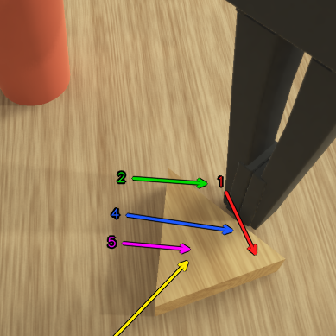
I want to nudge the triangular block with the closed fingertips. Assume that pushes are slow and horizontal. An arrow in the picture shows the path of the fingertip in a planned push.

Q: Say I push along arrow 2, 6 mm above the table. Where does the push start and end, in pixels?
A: From (133, 178) to (205, 183)

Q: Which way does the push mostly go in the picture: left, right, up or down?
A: right

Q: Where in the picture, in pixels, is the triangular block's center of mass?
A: (200, 247)

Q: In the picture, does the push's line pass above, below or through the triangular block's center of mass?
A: Above it

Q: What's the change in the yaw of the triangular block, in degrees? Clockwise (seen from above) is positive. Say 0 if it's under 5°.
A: 38
